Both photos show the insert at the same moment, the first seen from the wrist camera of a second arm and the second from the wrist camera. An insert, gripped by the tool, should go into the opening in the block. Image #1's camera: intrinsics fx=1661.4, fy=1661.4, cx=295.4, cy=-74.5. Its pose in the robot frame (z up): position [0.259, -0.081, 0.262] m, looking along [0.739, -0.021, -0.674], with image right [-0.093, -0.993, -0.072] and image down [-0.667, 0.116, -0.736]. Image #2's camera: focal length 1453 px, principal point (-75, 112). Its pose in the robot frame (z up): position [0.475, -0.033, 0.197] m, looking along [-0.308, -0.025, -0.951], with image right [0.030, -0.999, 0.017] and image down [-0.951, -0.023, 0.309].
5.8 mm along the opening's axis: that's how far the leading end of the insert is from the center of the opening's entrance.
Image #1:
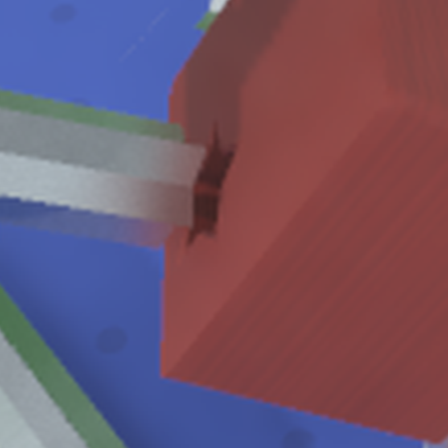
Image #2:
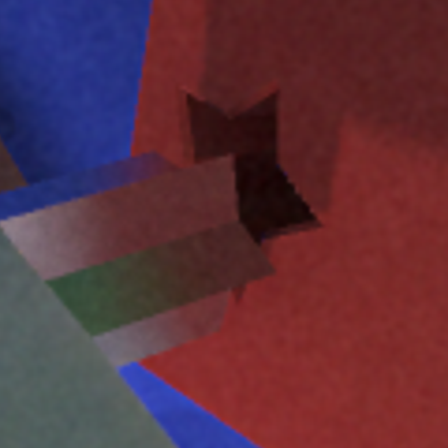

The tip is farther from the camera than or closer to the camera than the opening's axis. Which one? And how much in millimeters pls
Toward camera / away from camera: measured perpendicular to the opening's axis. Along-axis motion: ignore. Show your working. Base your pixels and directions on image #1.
Image #1: tip at (178, 186), opening at (204, 190)
Image #2: tip at (204, 232), opening at (230, 180)
Let g be the gap along the axis, d the offset away from image #1's camera, and s the offset downward in image #1
s ≈ 0.5 mm
In image #1 it looks 3.9 mm out along the axis: 0.95 g + 0.32 d = 3.9
In image #2 it looks 4.7 mm across the axis (down is positive): -0.92 d + 0.38 s = 4.7
Solving: g = 5.8 mm, d = -4.9 mm
So: Closer, 4.9 mm
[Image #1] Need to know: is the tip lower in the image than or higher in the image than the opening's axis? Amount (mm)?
Lower, 0.5 mm
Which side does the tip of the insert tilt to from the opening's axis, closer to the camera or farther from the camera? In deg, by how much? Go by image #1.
Farther, 4 degrees
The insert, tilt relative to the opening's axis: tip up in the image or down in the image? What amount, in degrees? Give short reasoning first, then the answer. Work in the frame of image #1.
Tip at (178, 186)
20 mm back along its center line: (54, 164)
If it were straight, that would be at (54, 151)
The difference has a component of 12.8 px down in the image
At about 6.9 px/mm, that's 12.8 / 6.9 = 1.9 mm
Its rear end leans asin(1.9 / 20) = 5° that way, so its tip points up in the image
So: Up, 5 degrees
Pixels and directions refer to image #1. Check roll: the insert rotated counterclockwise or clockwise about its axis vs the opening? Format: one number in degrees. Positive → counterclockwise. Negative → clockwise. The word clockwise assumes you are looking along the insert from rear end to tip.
0
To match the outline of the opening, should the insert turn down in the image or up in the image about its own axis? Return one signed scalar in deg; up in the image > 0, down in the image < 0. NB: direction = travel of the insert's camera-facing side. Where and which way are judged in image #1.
0
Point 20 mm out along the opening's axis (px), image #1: (84, 155)
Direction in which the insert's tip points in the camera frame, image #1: [0.88, 0.23, 0.41]
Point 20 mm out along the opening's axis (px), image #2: (75, 204)
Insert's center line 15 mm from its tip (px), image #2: (83, 271)
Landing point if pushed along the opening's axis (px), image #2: (247, 225)
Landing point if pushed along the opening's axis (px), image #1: (213, 196)
